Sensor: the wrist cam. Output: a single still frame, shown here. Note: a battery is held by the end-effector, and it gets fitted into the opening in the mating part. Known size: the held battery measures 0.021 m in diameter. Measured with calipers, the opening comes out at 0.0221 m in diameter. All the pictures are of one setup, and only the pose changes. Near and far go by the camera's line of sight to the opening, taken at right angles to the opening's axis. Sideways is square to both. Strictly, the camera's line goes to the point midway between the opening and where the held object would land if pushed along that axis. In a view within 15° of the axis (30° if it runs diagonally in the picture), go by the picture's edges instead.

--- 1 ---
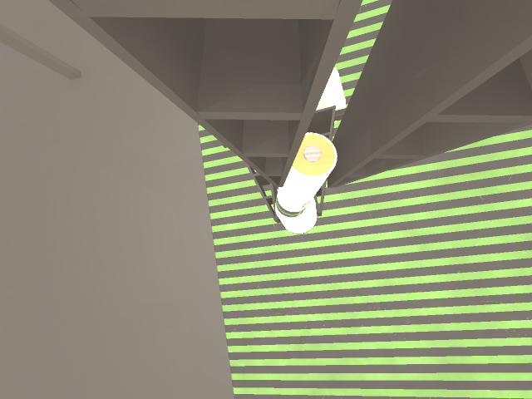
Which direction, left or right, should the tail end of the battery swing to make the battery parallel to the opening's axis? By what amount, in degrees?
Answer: Left, 13°
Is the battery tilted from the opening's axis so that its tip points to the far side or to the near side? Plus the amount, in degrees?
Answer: Far side, 8°
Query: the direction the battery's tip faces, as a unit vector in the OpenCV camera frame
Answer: [0.00, 0.28, 0.96]

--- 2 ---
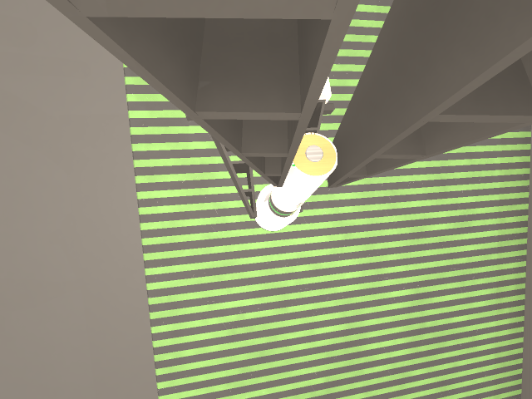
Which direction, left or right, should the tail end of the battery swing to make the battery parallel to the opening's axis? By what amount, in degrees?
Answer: Right, 2°
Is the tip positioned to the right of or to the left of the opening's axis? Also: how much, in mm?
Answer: Right, 1.3 mm
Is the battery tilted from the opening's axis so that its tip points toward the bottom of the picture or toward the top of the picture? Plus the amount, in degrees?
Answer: Down, 2°
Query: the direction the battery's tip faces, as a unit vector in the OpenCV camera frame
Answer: [-0.09, 0.28, 0.96]

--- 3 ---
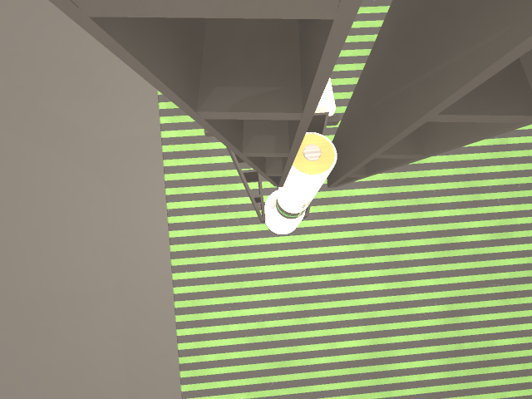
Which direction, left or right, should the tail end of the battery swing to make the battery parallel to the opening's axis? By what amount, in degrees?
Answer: 0°
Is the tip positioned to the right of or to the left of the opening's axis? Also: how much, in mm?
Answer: Right, 3.0 mm
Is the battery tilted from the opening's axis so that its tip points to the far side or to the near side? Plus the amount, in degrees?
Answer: 0°
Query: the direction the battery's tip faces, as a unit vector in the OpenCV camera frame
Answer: [0.00, 0.31, 0.95]

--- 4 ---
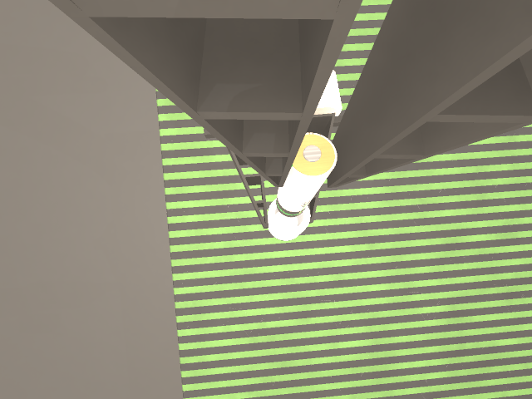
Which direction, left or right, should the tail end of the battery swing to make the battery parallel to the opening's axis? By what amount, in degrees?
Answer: 0°
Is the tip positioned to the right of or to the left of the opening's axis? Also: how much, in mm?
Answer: Left, 2.5 mm
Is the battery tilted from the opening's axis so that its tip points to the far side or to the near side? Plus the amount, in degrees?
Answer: 0°
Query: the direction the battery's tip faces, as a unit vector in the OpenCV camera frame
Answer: [0.00, 0.28, 0.96]

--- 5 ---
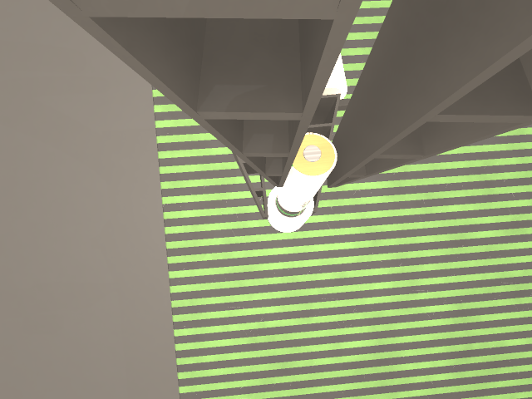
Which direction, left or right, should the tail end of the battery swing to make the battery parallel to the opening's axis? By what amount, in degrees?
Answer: 0°
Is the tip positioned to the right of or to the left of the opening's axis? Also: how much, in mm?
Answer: 0.0 mm
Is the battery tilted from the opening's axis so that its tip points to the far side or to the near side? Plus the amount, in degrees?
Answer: 0°
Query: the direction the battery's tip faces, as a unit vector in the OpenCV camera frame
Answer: [0.00, 0.28, 0.96]

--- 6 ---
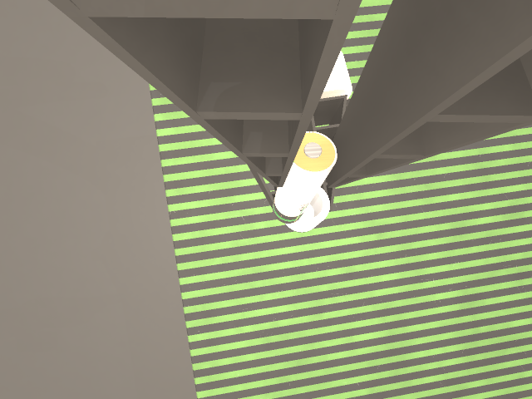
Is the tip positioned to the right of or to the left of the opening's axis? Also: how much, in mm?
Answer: Left, 10.2 mm
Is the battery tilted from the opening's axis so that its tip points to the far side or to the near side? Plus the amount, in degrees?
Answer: Near side, 5°
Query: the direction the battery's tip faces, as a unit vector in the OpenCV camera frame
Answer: [-0.04, 0.37, 0.93]

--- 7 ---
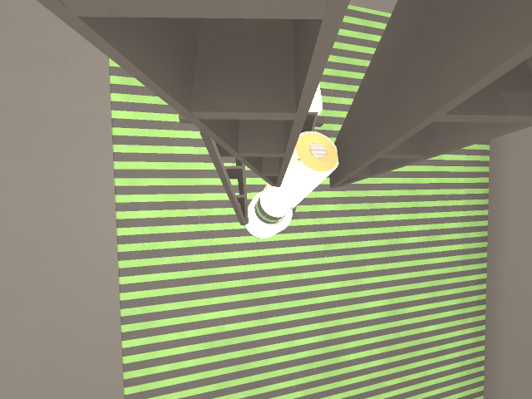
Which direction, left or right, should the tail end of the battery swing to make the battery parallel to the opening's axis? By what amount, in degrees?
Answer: Left, 2°
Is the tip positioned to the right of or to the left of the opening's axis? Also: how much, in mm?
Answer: Left, 4.3 mm
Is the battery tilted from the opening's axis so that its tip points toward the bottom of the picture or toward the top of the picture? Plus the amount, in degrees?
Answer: Down, 5°
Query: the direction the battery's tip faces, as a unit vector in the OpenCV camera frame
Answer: [-0.25, 0.37, 0.89]

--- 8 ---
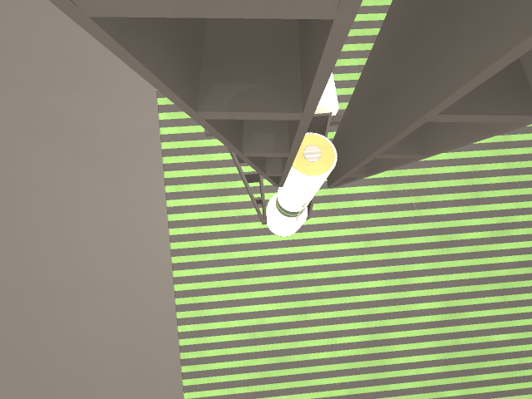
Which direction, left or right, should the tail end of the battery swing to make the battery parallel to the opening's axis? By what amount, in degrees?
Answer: 0°
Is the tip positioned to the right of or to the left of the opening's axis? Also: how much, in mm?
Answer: Right, 0.1 mm
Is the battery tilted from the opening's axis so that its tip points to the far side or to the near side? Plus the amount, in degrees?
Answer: 0°
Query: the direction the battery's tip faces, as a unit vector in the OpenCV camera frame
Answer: [0.00, 0.28, 0.96]
